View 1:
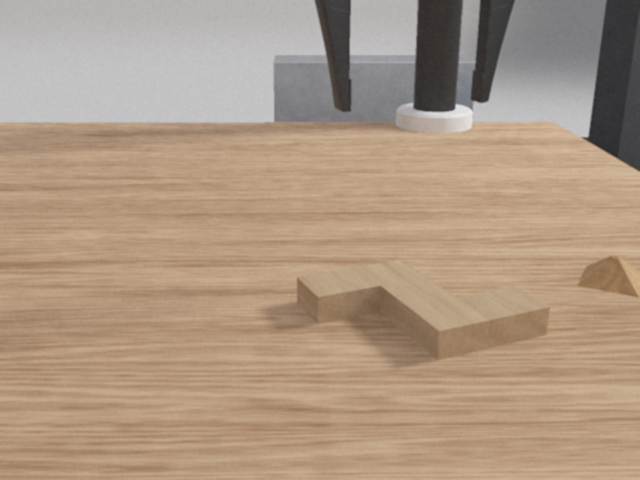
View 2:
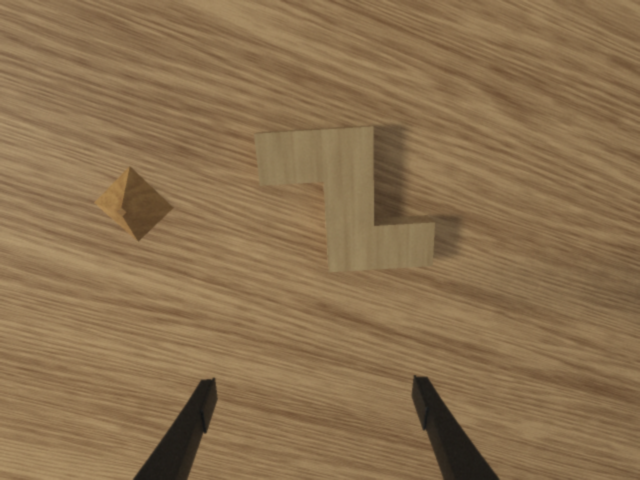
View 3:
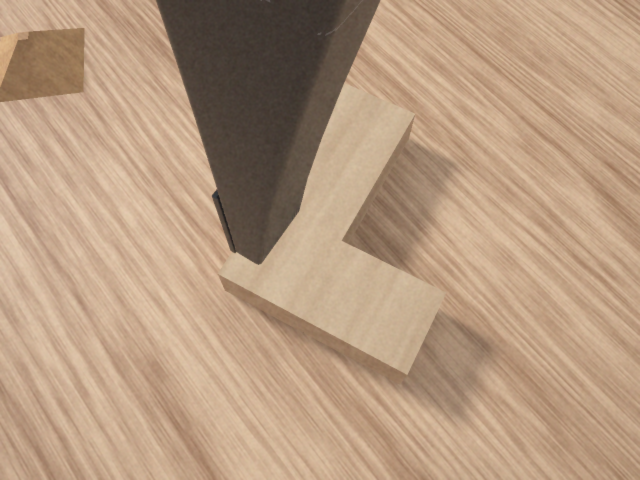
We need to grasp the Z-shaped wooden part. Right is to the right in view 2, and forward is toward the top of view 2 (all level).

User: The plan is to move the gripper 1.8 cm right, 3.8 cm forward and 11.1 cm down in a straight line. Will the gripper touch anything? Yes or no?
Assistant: Yes
